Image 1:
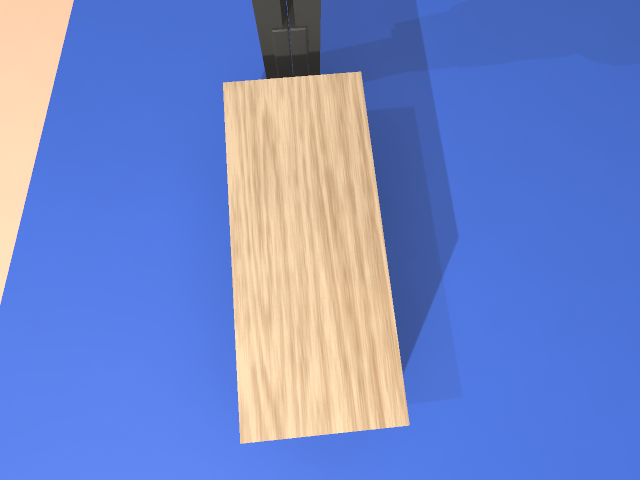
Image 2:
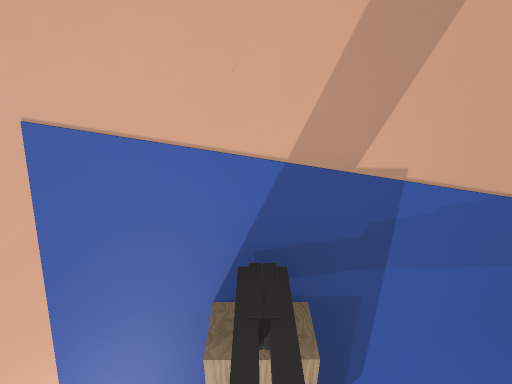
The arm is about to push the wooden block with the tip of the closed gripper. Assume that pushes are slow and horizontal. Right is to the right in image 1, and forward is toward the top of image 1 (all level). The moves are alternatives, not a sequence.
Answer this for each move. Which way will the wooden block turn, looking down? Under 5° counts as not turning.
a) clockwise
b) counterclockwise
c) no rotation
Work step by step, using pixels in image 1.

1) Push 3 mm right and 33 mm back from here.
Center of mass: [308, 248]
Path: [292, 66] to [298, 128]
The line of the push goes through the center of mass.
That leaves almost no lever to turn it.
Answer: c

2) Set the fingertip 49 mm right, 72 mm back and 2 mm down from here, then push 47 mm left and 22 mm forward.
Center of mass: [308, 248]
Path: [399, 210] to [294, 164]
Looking along the push, its line passes 35 mm right of the center of mass.
Pushing on the right turns it counterclockwise.
Answer: b

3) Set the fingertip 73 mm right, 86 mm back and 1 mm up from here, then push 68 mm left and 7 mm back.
Center of mass: [308, 248]
Path: [457, 239] to [300, 253]
The line of the push goes through the center of mass.
That leaves almost no lever to turn it.
Answer: c

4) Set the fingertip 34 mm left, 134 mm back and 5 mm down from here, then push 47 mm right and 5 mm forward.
Center of mass: [308, 248]
Path: [206, 352] to [319, 341]
Looking along the push, its line passes 37 mm right of the center of mass.
Pushing on the right turns it counterclockwise.
Answer: b

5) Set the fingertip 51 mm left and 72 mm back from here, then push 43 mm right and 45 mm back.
Center of mass: [308, 248]
Path: [173, 208] to [267, 311]
Looking along the push, its line passes 30 mm right of the center of mass.
Pushing on the right turns it counterclockwise.
Answer: b
